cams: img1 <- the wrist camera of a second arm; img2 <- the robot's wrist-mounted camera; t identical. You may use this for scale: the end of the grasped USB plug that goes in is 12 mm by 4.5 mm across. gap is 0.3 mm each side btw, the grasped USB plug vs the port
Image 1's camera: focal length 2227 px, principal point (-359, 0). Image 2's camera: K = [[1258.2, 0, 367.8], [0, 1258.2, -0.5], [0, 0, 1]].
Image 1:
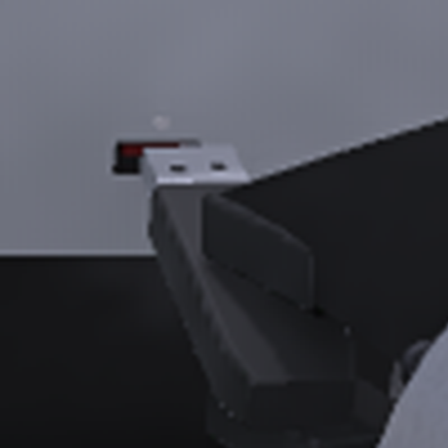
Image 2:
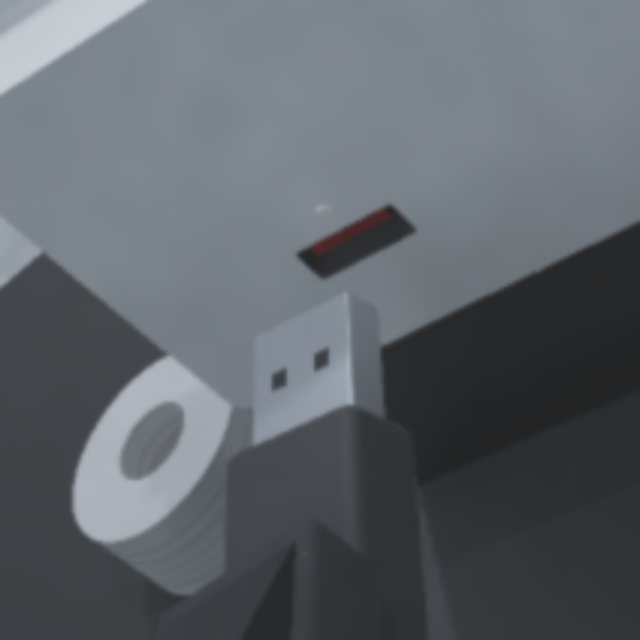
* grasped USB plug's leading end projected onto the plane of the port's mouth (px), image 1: (152, 127)
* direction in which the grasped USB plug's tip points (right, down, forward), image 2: [-0.05, -0.72, 0.69]

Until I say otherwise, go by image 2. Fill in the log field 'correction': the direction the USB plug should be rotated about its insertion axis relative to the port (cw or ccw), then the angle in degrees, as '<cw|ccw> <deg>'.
cw 6

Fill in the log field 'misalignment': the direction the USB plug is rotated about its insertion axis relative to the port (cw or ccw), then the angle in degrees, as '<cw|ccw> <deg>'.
ccw 6
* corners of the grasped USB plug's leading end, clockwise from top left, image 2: (253, 336), (346, 288), (379, 306), (286, 352)
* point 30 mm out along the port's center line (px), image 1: (238, 239)
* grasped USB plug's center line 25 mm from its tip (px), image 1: (235, 265)

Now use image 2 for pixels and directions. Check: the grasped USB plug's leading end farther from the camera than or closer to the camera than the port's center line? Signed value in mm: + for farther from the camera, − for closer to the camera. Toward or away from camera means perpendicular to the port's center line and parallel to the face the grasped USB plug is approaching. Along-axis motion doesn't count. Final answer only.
-2.8

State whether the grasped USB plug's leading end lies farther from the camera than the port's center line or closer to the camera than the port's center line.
closer
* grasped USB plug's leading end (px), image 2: (315, 321)
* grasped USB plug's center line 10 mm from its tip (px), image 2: (318, 422)
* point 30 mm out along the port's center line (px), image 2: (353, 498)
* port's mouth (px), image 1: (157, 158)
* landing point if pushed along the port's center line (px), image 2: (319, 222)
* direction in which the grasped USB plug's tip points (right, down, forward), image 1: [-0.03, -0.46, 0.89]
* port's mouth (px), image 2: (355, 242)

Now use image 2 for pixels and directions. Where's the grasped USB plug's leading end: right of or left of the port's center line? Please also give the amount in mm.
3.8 mm left

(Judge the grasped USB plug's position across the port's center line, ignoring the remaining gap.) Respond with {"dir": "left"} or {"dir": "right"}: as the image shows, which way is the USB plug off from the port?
{"dir": "left"}
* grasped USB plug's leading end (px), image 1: (186, 159)

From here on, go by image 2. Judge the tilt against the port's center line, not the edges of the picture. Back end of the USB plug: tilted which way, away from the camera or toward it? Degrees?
Away from the camera, 12°

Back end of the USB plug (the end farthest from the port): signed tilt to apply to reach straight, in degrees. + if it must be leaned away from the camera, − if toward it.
-12°
